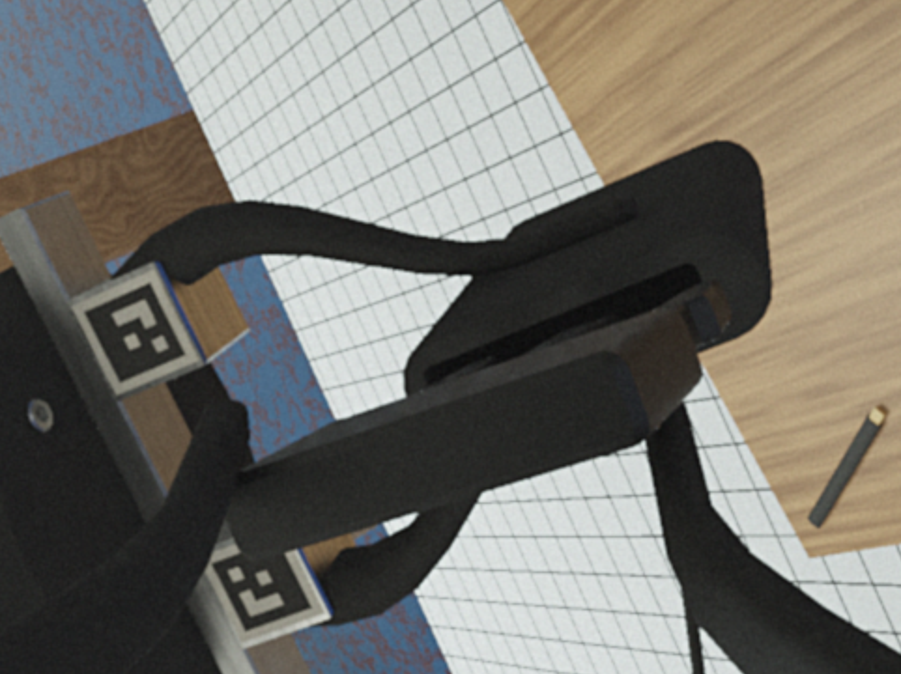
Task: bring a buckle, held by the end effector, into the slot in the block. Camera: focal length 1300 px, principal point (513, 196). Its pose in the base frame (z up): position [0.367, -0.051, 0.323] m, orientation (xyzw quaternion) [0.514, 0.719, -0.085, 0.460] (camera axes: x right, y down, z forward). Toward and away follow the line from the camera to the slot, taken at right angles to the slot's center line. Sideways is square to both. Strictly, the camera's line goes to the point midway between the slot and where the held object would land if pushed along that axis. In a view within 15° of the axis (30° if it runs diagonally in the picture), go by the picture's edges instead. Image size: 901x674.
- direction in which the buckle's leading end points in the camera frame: [0.36, -0.10, 0.93]
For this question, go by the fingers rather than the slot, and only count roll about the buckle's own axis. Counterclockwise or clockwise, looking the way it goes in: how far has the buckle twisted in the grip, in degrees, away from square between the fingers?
counterclockwise, 22 degrees
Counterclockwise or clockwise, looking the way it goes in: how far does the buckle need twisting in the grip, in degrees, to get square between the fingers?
clockwise, 22 degrees
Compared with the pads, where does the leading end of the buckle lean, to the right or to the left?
right
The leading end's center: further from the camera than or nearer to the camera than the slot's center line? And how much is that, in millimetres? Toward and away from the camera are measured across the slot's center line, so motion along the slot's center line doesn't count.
nearer, 4.0 mm
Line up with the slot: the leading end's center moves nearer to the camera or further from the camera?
further
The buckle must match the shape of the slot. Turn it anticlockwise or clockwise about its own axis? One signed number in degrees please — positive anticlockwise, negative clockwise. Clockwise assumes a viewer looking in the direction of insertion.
1
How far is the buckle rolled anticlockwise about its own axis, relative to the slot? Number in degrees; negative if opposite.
-1
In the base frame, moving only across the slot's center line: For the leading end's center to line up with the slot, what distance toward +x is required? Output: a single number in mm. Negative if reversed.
2.8
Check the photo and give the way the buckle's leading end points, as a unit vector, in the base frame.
[0.43, -0.36, -0.83]
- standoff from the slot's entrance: 8.6 mm
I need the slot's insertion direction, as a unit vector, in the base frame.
[0.39, -0.55, -0.74]
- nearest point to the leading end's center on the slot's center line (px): (553, 359)
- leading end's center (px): (596, 342)
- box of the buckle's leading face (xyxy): [469, 277, 733, 401]
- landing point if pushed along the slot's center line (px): (603, 321)
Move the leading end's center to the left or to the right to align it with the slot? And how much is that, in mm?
left, 4.0 mm
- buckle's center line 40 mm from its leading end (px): (460, 434)
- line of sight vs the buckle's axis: 22 deg
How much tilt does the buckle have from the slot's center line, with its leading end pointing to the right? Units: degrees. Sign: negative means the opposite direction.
12
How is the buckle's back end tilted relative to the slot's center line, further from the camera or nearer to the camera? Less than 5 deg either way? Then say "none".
none
